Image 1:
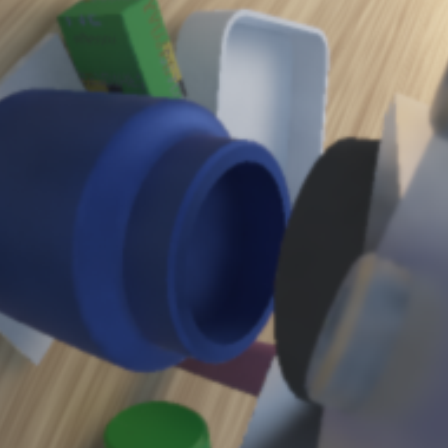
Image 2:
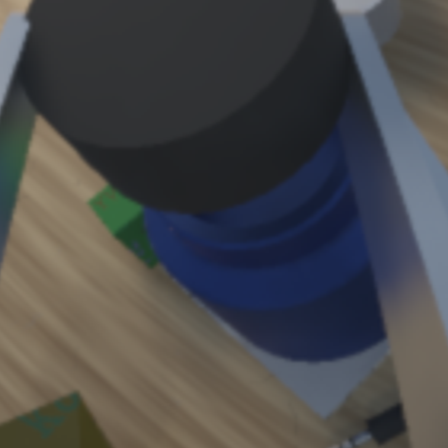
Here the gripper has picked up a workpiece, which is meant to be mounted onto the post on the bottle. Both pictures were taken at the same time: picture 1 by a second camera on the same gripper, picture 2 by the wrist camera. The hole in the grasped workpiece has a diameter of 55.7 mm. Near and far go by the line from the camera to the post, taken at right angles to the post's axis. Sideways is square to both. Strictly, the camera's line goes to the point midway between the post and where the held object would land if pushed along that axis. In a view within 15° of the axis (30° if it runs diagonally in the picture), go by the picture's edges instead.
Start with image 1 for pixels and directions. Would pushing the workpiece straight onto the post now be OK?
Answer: Yes. It's lined up and straight, so guide it straight on.

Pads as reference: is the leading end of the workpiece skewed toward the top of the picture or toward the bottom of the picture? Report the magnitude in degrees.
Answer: Hard to tell from this view: somewhere between 13° up and 44° down. A closer look or another angle would help.
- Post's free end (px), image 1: (242, 254)
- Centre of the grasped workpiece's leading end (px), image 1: (337, 271)
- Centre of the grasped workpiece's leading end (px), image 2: (210, 83)
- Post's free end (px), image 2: (248, 138)
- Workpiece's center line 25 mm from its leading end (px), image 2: (165, 12)
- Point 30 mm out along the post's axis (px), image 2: (204, 69)
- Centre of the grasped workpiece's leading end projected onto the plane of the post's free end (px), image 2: (246, 139)
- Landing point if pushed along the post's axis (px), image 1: (242, 252)
